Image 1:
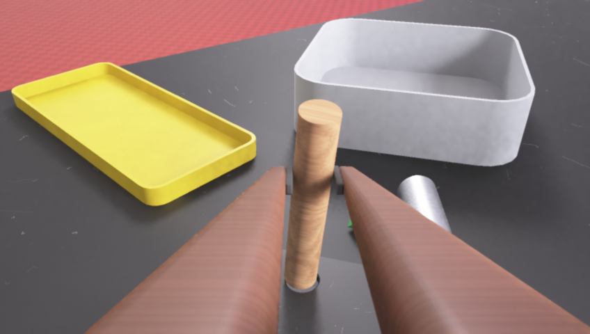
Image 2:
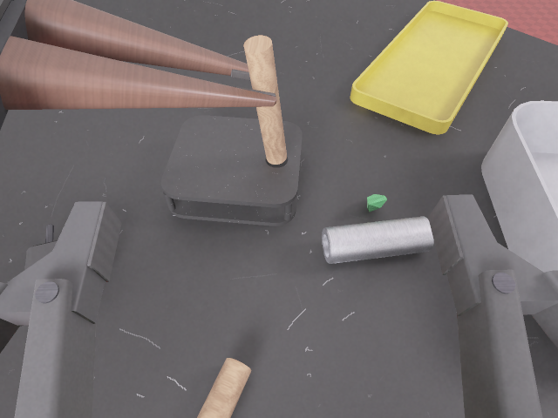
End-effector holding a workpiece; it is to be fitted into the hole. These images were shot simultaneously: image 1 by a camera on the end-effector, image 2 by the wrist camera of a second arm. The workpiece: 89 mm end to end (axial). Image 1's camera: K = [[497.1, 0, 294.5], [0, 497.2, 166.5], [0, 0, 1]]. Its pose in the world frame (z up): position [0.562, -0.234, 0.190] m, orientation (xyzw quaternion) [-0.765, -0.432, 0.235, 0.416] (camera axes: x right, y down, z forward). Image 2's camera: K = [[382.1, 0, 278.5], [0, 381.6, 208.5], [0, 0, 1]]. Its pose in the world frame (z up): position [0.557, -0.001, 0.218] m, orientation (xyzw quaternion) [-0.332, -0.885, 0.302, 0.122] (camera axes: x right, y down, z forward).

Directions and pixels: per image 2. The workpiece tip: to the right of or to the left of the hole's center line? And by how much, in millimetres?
0 mm
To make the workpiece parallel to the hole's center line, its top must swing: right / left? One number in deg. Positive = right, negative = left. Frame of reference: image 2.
7
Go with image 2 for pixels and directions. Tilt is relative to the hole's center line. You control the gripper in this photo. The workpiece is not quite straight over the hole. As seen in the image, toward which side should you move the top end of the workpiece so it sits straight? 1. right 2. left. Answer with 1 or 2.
1
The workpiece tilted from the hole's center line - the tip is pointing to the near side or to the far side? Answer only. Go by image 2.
Far side
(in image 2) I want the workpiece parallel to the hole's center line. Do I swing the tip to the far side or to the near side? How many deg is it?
Near side, 5°
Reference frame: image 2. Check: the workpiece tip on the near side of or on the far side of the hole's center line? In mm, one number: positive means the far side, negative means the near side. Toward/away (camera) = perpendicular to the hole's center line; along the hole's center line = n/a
1
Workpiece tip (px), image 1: (300,275)
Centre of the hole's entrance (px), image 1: (302,279)
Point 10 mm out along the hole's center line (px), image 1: (302,263)
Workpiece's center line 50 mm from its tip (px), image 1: (310,195)
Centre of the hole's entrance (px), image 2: (276,159)
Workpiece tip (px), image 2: (276,156)
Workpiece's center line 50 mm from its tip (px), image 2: (267,102)
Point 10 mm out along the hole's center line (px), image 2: (276,149)
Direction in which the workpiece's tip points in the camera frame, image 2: [0.10, 0.54, 0.84]
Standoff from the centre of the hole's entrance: 2 mm
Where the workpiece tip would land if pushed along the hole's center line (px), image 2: (276,158)
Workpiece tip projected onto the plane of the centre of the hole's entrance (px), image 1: (300,279)
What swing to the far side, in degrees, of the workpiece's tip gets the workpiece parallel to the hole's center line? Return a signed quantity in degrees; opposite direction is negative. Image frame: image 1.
-8
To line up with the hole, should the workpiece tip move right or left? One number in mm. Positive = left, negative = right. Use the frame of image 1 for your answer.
-1
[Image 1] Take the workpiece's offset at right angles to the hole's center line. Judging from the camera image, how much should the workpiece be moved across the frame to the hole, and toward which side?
1 mm toward the right
